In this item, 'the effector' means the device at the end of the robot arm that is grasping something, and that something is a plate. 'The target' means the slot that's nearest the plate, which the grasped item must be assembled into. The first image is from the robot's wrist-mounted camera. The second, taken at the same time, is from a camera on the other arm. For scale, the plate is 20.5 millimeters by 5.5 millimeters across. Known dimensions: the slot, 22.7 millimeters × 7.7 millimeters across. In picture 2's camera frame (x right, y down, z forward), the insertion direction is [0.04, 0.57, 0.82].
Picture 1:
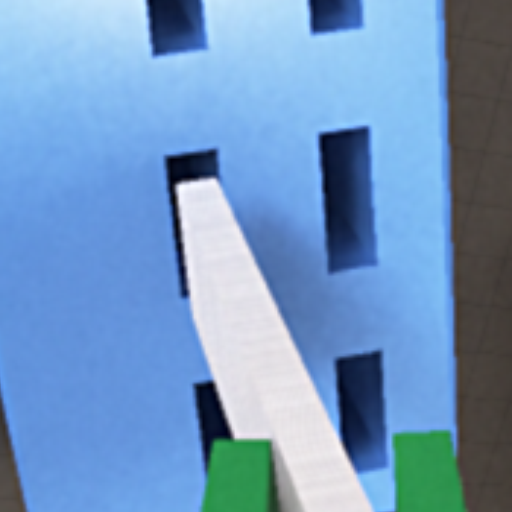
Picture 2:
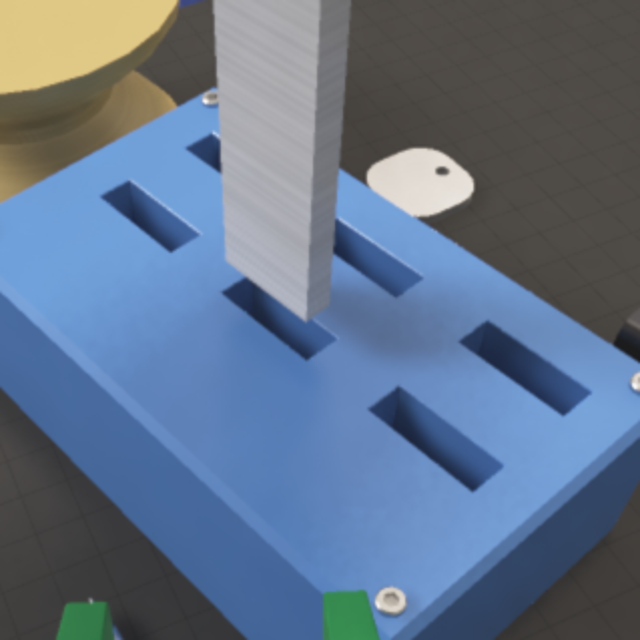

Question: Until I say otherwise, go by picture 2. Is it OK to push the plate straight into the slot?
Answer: Yes. It's lined up and straight, so guide it straight in.
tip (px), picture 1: (203, 248)
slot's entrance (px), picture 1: (199, 225)
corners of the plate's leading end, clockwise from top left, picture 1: (176, 183), (215, 177), (229, 309), (192, 316)
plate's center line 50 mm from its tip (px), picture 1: (276, 431)
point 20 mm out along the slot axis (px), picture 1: (222, 283)
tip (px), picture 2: (276, 283)
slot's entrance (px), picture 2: (278, 314)
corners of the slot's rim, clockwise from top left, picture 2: (221, 292), (252, 272), (338, 338), (306, 360)
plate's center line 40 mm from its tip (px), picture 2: (278, 72)
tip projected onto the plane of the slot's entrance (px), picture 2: (275, 316)
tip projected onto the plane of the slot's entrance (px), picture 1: (195, 226)
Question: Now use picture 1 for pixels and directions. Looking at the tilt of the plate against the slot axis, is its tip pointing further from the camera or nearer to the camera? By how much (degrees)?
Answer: 0°
